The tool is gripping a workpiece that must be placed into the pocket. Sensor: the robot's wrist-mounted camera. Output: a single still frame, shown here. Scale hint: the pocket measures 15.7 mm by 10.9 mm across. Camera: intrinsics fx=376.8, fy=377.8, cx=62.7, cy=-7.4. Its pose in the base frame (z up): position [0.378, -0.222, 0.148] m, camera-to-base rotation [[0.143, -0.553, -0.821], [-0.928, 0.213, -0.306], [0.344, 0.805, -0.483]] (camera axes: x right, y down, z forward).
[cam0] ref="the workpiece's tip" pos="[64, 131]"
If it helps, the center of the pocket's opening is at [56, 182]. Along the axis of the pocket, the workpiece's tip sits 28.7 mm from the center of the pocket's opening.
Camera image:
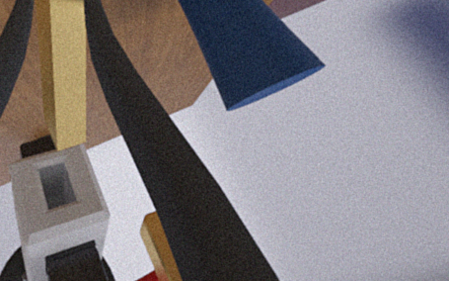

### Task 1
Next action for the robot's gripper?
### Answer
Tilt the workpiece's back end 3° to the right and 9° nearer to the camera, pivoting on its tip. Roll it 3° clockwise, as seen from its back end. Move the workpiece 2.3 mm to the left and 2.9 mm nearer to the camera. Then push it straight in.
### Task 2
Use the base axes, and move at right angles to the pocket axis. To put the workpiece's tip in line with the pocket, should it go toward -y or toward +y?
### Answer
+y
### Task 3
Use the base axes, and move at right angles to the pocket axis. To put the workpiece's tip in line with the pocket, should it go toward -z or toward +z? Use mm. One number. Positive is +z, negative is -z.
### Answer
1.7
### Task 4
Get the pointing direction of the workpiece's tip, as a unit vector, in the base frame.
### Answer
[-0.87, 0.02, 0.49]
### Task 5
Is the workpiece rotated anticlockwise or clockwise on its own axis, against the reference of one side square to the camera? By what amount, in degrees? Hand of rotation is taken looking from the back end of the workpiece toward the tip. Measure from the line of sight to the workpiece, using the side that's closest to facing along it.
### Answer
18° anticlockwise
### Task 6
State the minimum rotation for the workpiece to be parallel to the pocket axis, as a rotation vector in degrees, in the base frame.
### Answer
[0, -9, 1]
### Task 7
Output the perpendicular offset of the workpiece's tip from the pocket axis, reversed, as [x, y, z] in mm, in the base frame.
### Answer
[0.6, 3.2, 1.7]
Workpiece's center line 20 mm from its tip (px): [62, 85]
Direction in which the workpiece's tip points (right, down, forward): [0.03, 0.88, 0.47]
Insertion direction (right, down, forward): [-0.02, 0.80, 0.60]
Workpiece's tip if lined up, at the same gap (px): [57, 138]
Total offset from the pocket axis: 3.7 mm
